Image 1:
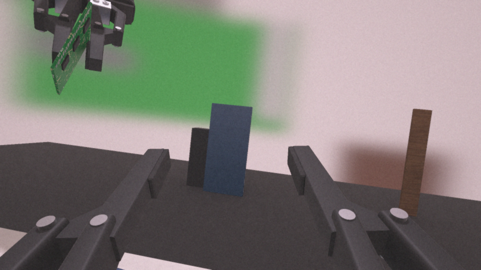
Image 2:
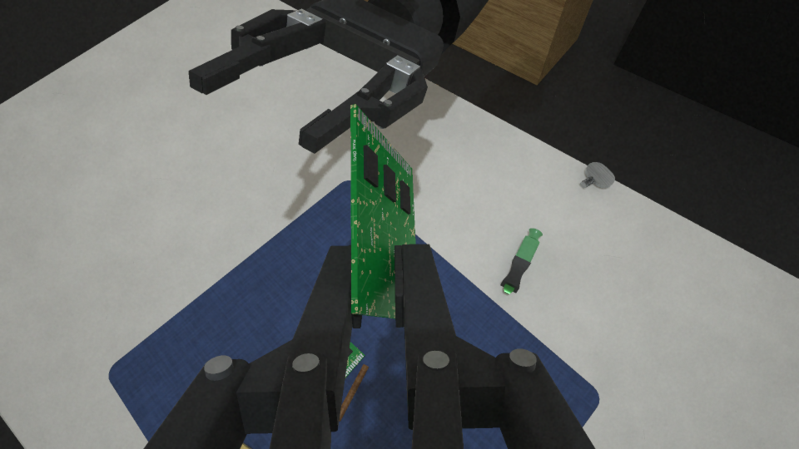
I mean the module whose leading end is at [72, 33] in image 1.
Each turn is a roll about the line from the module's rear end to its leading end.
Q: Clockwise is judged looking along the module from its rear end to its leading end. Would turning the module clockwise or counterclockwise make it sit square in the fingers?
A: clockwise
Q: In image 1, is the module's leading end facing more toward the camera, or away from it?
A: toward
